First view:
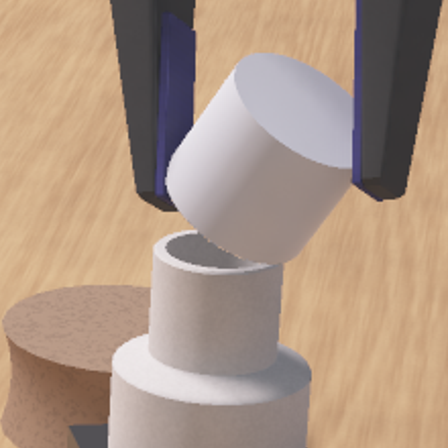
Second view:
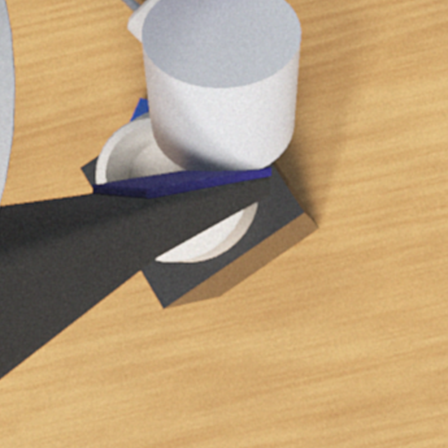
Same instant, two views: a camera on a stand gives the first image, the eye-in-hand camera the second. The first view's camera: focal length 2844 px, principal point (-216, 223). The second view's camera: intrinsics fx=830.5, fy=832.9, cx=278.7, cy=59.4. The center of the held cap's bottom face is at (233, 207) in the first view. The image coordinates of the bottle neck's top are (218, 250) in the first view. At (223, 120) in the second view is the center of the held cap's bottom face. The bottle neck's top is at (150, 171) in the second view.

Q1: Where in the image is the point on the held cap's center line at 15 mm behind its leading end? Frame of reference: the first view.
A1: (278, 146)
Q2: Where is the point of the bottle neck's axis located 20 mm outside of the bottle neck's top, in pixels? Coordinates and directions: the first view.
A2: (225, 145)
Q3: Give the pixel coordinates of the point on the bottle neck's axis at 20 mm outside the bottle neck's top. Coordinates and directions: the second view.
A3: (124, 159)
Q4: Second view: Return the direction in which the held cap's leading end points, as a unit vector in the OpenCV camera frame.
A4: [-0.04, 0.71, 0.71]
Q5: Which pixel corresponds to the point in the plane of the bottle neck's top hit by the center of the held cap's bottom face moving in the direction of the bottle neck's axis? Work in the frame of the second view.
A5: (234, 132)
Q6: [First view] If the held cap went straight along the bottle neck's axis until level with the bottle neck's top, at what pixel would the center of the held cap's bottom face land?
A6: (228, 288)
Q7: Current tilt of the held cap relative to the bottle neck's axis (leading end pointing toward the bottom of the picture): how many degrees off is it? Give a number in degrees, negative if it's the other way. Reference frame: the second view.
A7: 31.0
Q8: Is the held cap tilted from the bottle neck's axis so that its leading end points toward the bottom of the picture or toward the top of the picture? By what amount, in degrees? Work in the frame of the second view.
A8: 31.0° down
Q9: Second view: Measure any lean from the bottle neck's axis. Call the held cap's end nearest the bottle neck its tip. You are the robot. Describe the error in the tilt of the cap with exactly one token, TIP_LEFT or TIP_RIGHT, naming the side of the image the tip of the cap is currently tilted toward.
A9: TIP_LEFT
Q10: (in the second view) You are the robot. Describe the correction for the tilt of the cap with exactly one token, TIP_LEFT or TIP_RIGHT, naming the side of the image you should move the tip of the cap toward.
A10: TIP_RIGHT
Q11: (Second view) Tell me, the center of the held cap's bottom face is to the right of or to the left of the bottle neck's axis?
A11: Right
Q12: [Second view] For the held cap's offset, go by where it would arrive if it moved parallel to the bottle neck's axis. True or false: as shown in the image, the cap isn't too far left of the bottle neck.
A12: True
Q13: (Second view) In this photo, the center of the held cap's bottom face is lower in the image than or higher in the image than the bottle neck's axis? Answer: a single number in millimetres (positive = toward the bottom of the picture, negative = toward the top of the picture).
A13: -8.0
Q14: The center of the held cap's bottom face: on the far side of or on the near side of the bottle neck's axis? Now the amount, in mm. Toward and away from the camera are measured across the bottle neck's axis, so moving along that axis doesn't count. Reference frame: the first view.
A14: 19.4 mm to the near side
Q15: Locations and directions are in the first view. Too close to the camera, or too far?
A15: Too close.
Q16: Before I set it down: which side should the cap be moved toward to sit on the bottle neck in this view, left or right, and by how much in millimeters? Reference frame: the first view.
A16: Left, 2.1 millimeters
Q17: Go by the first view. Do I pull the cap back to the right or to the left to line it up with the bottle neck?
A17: left
